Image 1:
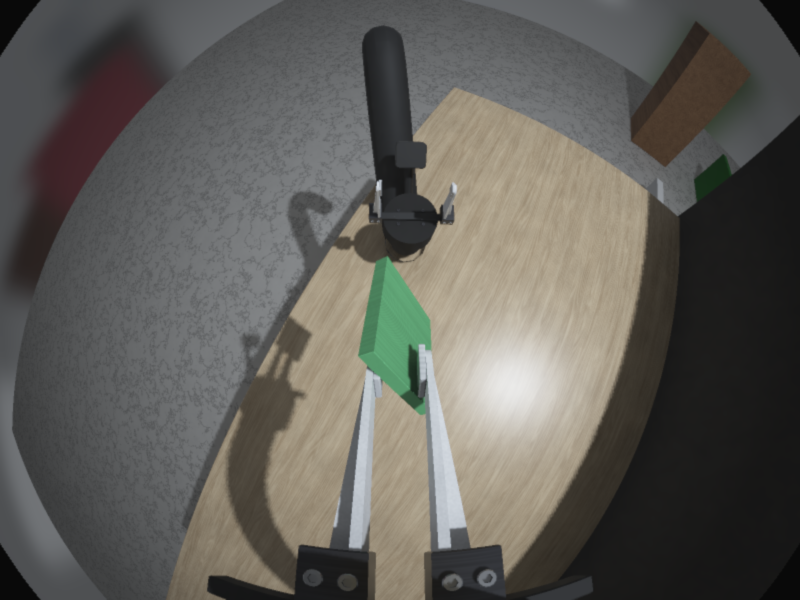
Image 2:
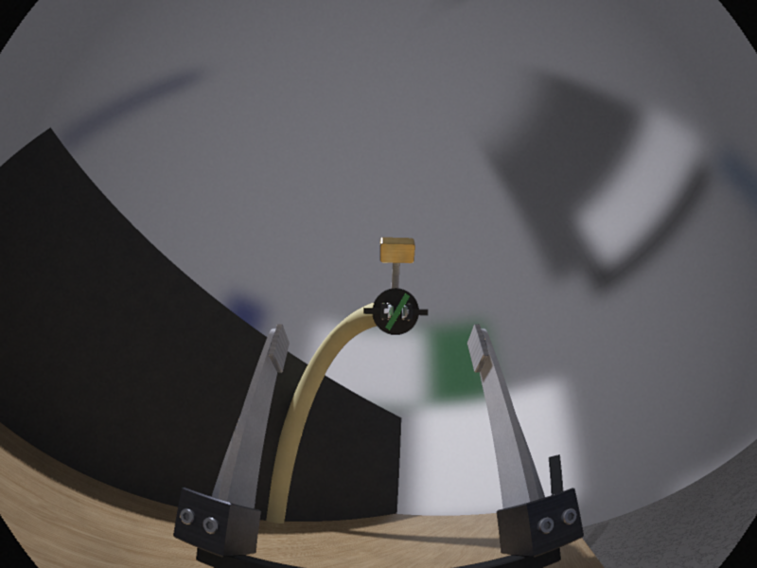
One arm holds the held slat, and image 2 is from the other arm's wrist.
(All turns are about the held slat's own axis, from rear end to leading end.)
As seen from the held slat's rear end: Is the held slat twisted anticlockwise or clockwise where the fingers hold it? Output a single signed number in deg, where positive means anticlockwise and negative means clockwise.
29
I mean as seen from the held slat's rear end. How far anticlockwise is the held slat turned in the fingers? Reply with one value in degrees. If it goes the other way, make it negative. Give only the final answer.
29
